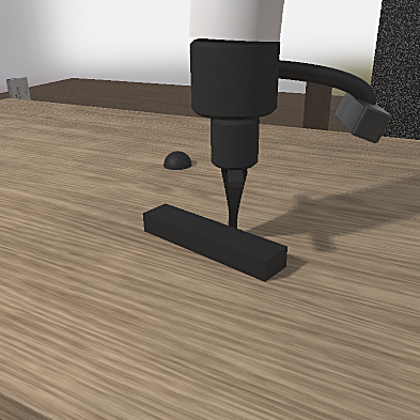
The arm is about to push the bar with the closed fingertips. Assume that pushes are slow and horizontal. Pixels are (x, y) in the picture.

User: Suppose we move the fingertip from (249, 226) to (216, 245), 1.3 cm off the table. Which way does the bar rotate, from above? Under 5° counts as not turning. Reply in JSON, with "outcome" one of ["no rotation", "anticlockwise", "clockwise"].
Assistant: {"outcome": "clockwise"}
